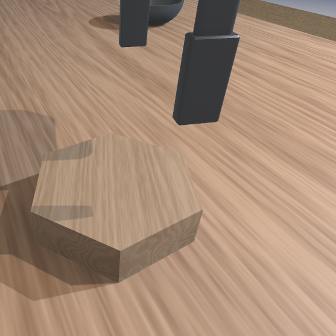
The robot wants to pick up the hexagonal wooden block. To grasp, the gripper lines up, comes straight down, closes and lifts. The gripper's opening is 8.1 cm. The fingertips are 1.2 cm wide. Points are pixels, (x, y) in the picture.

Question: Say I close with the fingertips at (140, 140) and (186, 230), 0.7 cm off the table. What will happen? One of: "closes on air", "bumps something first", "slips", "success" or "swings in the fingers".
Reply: bumps something first
